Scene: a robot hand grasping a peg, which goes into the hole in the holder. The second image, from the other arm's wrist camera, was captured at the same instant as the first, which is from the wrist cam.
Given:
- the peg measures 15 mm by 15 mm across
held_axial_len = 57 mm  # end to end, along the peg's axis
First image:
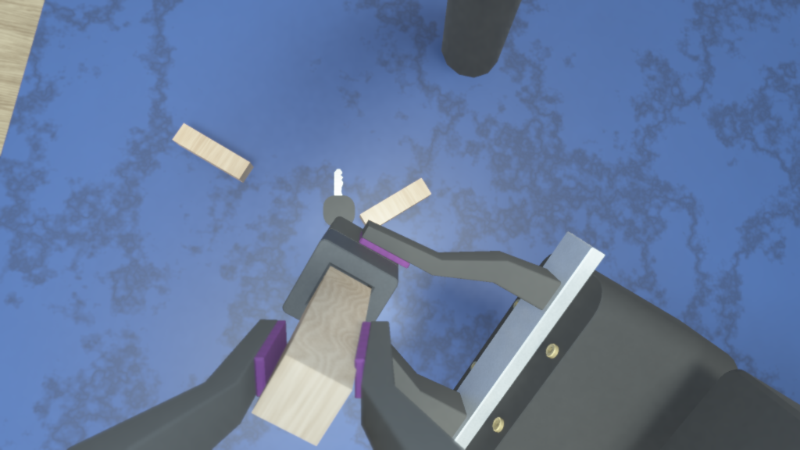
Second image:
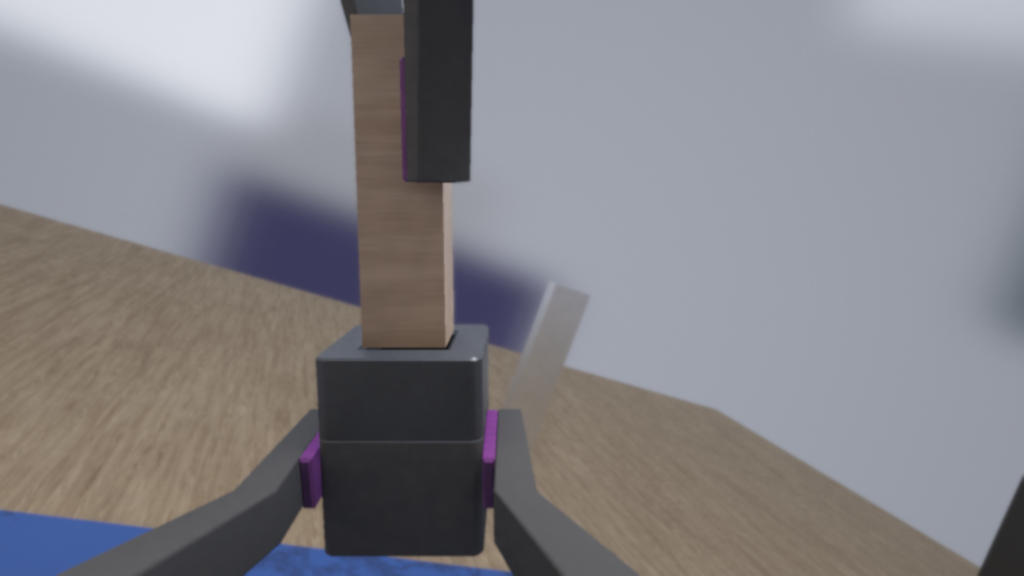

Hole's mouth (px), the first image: [339, 296]
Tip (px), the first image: [339, 296]
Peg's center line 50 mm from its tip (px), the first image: [308, 383]
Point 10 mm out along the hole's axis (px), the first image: [335, 308]
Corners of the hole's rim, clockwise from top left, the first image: [330, 265], [372, 288], [348, 326], [307, 303]
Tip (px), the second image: [411, 338]
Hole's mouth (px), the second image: [411, 339]
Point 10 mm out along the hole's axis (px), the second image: [410, 287]
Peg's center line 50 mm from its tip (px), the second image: [404, 66]
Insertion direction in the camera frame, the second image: [0.00, 0.99, 0.14]
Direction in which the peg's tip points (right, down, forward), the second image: [0.00, 0.99, 0.14]
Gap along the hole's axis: 0.2 mm
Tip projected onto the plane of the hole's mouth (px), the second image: [411, 339]
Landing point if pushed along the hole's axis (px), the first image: [339, 296]
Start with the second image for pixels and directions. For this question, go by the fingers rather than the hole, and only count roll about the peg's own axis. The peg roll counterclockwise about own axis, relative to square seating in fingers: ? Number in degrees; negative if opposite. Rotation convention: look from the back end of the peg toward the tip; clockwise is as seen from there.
-30
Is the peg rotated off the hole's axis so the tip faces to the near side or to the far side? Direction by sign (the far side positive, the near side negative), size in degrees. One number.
0
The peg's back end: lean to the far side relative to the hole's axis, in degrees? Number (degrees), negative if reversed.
0
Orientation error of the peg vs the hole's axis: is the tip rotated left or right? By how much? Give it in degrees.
0°
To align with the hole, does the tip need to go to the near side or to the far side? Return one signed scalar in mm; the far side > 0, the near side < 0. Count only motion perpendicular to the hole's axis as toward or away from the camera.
0.0
